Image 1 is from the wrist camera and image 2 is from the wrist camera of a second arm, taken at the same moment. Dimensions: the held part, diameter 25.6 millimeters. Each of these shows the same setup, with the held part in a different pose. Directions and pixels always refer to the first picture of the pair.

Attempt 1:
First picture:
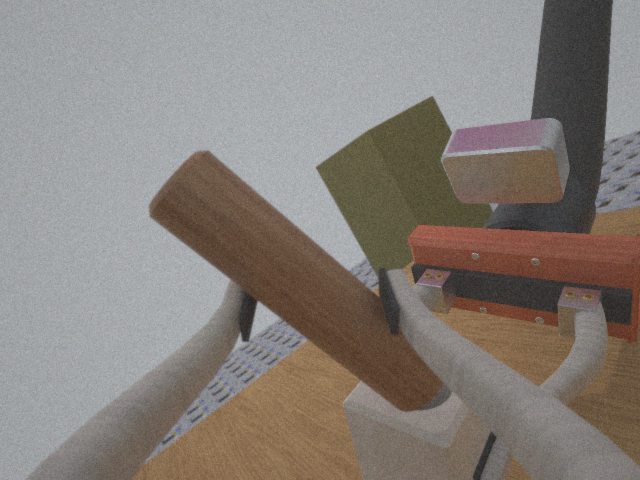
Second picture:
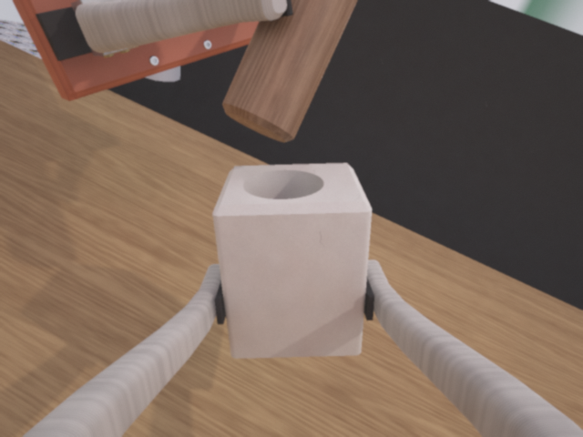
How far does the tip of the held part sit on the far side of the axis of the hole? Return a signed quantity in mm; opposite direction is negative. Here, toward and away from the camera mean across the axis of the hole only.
-14.4

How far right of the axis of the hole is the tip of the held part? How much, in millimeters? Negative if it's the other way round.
+0.9

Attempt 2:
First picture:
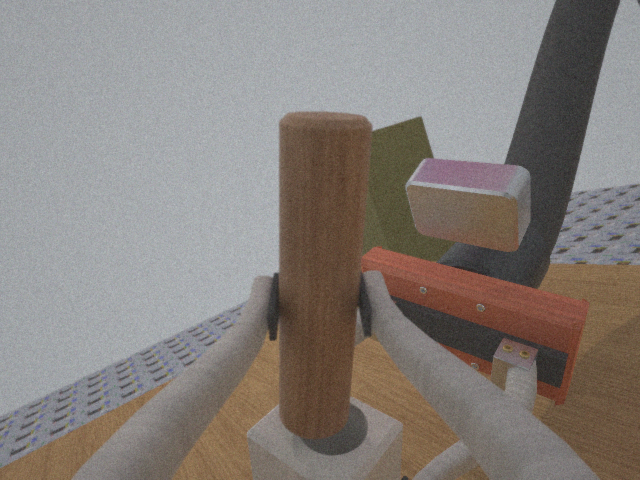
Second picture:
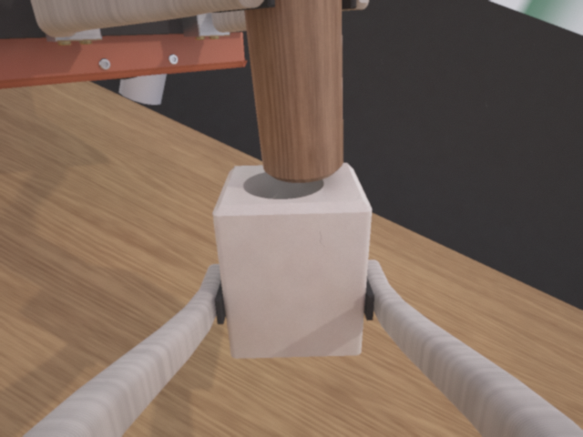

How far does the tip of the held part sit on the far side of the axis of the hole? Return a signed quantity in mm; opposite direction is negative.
+1.9

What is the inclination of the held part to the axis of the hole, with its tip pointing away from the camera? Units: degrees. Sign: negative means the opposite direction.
0

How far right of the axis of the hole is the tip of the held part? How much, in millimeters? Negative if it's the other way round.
-6.9

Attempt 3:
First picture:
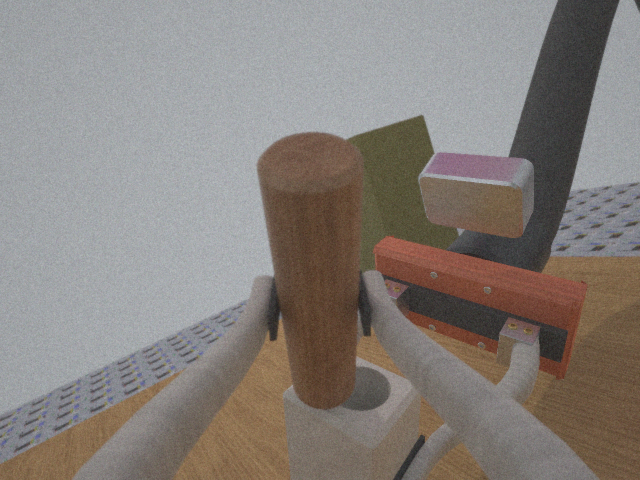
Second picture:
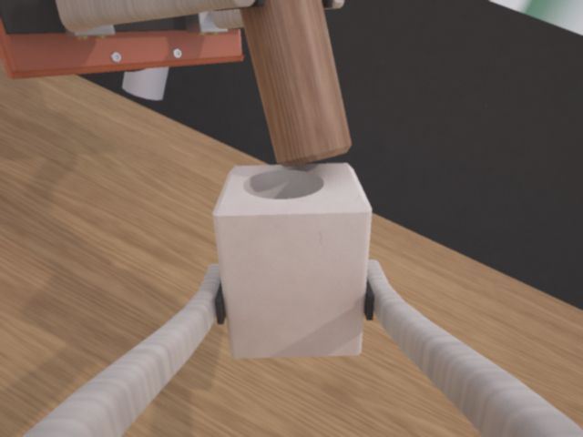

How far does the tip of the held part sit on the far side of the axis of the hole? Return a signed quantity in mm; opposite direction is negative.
-1.5

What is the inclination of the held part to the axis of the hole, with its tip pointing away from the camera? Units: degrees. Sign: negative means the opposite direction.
+20

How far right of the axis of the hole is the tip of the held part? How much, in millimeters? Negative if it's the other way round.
-14.6

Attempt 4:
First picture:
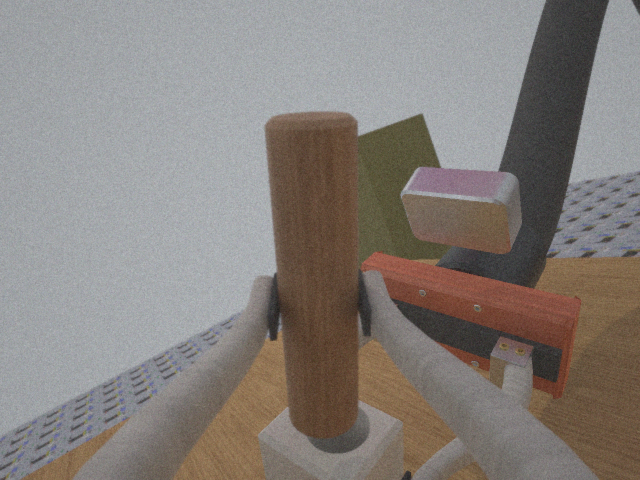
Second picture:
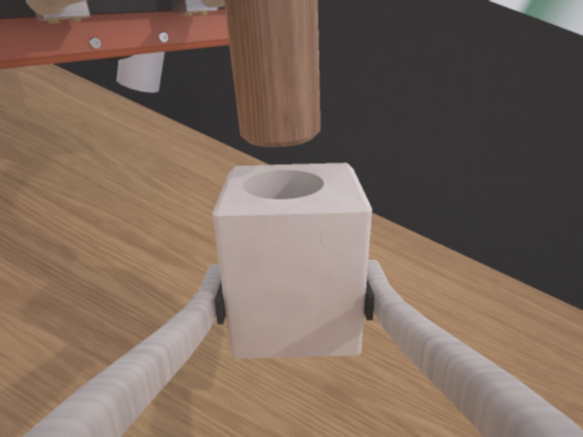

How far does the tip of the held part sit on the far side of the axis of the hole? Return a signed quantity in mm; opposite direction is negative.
-6.3

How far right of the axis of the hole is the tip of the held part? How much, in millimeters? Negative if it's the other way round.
-4.9

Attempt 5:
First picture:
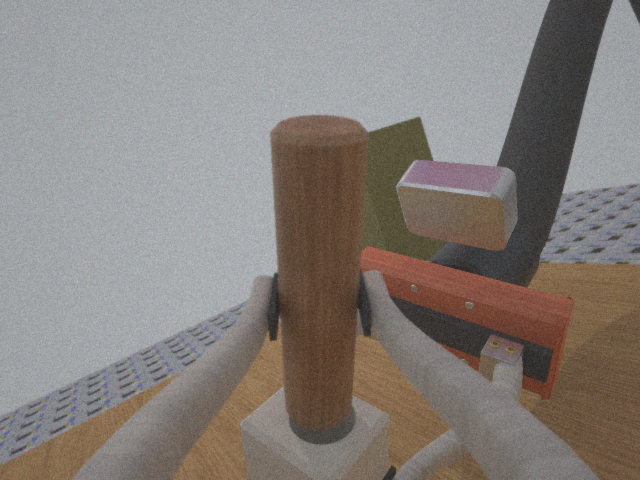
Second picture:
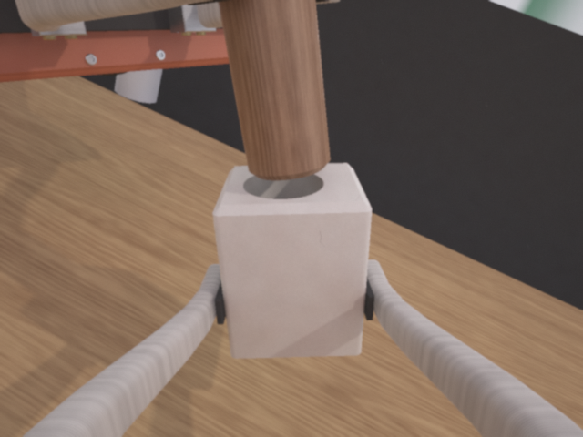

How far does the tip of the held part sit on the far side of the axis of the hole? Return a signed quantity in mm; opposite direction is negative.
+1.8

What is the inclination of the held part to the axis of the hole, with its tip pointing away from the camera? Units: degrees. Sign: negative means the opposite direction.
+7

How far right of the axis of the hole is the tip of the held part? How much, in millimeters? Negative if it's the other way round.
-1.3
